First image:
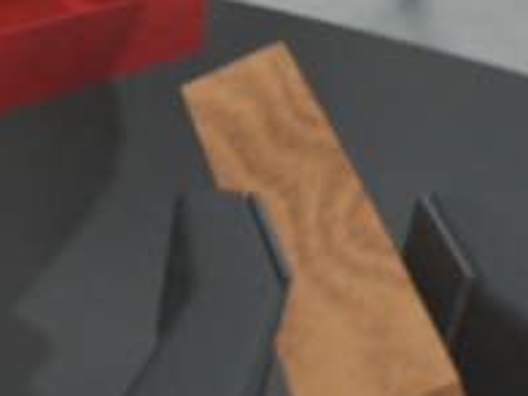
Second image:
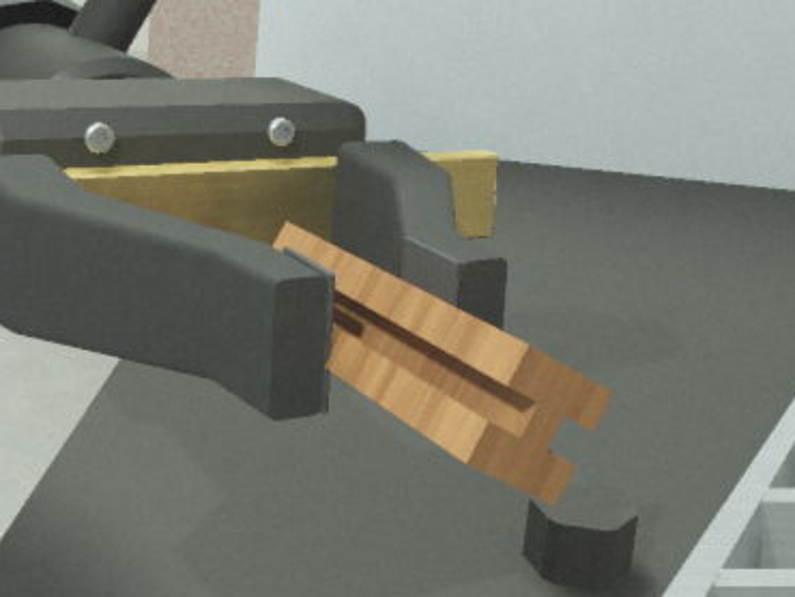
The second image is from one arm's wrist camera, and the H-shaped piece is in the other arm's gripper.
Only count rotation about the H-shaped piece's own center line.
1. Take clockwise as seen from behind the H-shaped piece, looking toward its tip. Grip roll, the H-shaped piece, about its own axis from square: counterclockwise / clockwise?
counterclockwise
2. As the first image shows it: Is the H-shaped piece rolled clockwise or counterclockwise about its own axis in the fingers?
counterclockwise
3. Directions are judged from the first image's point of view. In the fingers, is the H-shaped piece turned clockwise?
no
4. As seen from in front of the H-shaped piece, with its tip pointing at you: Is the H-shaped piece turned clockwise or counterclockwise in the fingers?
clockwise
